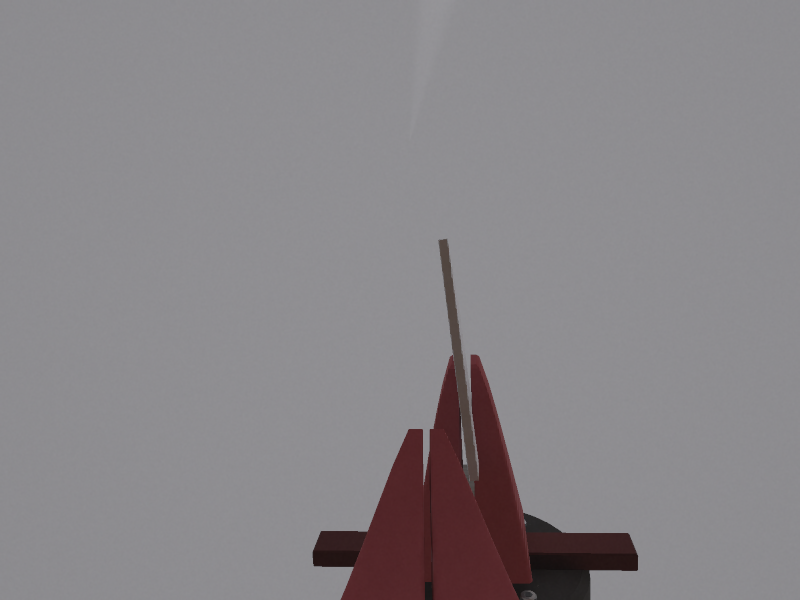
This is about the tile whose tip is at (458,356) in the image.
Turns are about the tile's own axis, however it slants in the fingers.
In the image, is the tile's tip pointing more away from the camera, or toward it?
Toward
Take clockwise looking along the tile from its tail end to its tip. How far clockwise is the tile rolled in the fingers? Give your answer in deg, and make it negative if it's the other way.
6
